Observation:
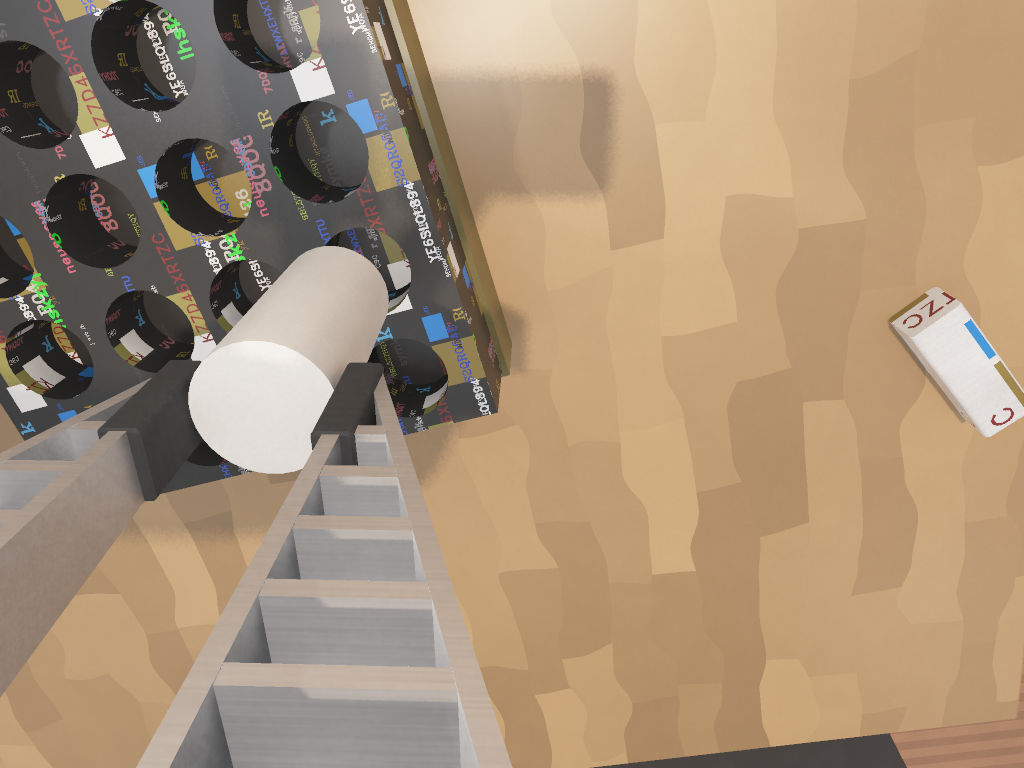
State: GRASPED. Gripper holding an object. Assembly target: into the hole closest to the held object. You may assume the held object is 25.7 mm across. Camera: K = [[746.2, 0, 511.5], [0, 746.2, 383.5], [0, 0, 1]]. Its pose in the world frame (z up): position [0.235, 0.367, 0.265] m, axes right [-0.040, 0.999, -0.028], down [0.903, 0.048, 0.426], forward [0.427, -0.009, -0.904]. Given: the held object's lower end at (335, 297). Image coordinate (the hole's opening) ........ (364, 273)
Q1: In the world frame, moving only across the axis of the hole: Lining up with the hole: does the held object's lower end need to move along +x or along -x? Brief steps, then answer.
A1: Move right ≈ 0.0 mm, along [-0.04, 1.00, 0.00]
Move down in the image ≈ 3.8 mm, along [1.00, 0.04, 0.00]
x: 0.0 × -0.04 + 3.8 × 1.0 = 3.8 mm
Final answer: +x

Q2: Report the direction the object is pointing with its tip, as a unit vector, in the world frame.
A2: [0.00, -0.03, -1.00]

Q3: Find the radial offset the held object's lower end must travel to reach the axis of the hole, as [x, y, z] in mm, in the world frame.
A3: [3.8, 0.1, 0.0]

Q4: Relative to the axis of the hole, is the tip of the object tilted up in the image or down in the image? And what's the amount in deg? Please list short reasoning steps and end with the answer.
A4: Tip at (335, 297)
50 mm back along its center line: (278, 387)
If it were straight, that would be at (269, 386)
The difference has a component of 1.4 px down in the image
At about 5.01 px/mm, that's 1.4 / 5.01 = 0.3 mm
Its back end leans asin(0.3 / 50) = 0° that way
Final answer: 0 degrees

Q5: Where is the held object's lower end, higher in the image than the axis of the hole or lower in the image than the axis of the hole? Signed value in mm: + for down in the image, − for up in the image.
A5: -3.8

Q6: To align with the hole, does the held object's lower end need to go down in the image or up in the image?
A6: down

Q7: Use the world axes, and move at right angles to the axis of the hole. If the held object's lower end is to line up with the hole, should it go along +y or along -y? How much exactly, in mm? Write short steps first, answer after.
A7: Move right ≈ 0.0 mm, along [-0.04, 1.00, 0.00]
Move down in the image ≈ 3.8 mm, along [1.00, 0.04, 0.00]
y: 0.0 × 1.0 + 3.8 × 0.04 = 0.2 mm
Final answer: +y, 0.2 mm

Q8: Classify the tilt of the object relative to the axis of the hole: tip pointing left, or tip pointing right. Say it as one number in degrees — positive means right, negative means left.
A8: -2
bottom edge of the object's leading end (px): (340, 346)
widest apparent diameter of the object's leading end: 109 px
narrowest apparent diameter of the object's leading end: 97 px
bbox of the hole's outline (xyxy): [318, 227, 411, 316]
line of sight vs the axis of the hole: 21 degrees
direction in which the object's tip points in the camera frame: [-0.01, -0.43, 0.90]

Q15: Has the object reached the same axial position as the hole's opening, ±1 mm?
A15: no
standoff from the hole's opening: 32.7 mm
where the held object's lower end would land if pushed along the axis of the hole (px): (363, 260)
